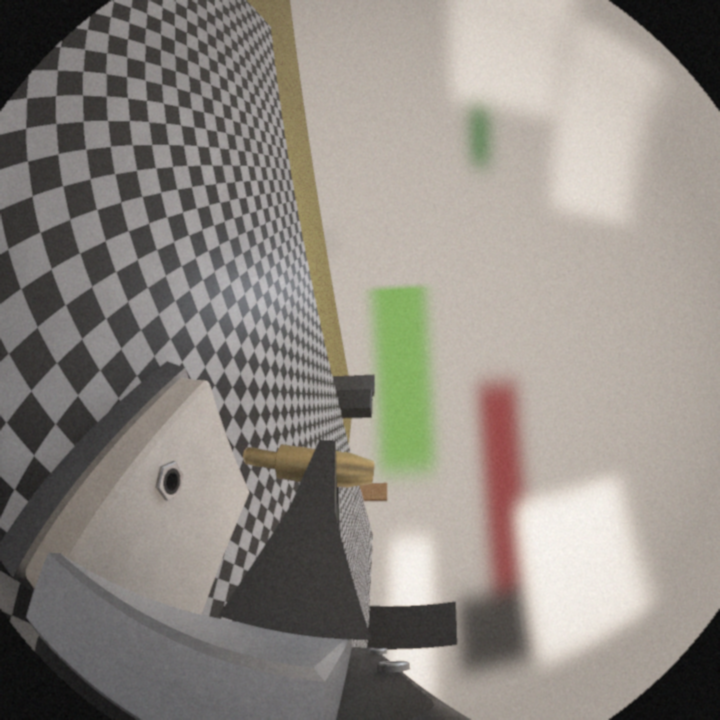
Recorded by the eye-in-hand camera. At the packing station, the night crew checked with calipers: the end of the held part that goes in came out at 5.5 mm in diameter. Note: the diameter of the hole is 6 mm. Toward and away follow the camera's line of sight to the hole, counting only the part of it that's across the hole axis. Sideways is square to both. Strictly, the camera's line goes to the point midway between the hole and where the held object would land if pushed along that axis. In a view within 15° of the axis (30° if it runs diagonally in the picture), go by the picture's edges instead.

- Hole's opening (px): x=172, y=481
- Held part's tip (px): x=245, y=455
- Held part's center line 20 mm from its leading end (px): x=309, y=465
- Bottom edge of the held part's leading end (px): x=244, y=461
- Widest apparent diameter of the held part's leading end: 12 px
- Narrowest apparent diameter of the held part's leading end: 4 px
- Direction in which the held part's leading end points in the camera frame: [-0.99, -0.11, -0.03]
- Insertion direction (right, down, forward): [-1.00, -0.06, 0.06]
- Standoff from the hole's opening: 2.12 cm
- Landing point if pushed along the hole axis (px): x=191, y=443

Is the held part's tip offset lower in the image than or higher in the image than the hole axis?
Higher

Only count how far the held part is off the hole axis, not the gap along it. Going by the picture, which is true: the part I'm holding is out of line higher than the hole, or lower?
higher

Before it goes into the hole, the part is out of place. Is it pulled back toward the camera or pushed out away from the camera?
Pushed out

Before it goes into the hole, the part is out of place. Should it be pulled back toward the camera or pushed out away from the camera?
Pulled back

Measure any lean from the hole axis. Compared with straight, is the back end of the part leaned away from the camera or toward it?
Away from the camera

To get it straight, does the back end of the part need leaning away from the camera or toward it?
Toward the camera
